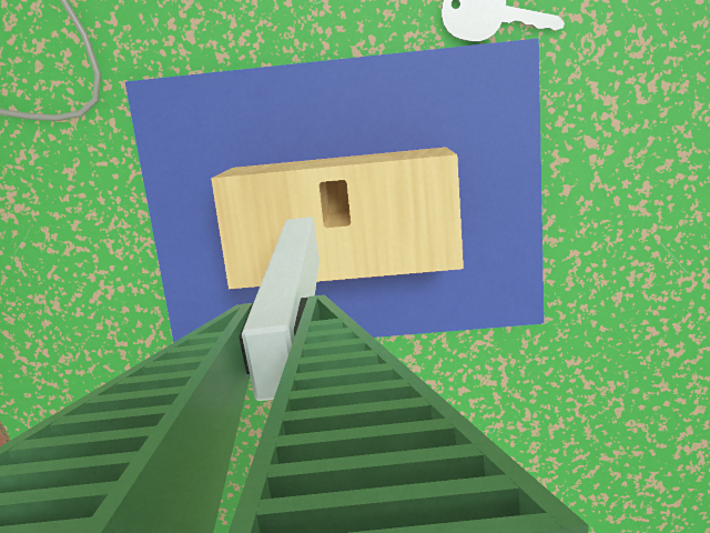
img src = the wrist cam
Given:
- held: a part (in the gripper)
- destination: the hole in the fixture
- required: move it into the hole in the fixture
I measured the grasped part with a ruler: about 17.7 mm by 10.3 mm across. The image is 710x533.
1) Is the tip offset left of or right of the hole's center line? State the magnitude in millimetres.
Left, 11 mm

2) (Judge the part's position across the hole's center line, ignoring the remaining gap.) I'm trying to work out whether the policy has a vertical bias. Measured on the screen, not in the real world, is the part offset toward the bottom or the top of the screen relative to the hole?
Bottom

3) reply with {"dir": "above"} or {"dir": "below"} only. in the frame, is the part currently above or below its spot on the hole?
{"dir": "below"}

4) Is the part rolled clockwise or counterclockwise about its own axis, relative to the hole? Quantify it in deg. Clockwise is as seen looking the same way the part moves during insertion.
Counterclockwise, 1.5 deg

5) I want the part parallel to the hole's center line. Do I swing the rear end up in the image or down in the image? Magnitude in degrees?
Up, 3.6 deg

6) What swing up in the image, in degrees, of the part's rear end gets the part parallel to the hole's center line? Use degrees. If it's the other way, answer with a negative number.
3.6

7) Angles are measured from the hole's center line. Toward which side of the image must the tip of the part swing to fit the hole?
Right

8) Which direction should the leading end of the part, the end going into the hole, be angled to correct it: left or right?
right
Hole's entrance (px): [335, 204]
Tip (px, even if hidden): [302, 241]
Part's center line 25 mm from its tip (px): [297, 263]
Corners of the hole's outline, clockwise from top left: [318, 182], [346, 179], [351, 225], [323, 228]
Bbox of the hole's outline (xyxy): [318, 179, 351, 228]
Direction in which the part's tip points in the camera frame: [-0.01, -0.32, 0.95]
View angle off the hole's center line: 10.2 deg
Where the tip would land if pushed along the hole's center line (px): [308, 230]
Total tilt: 4.1 deg
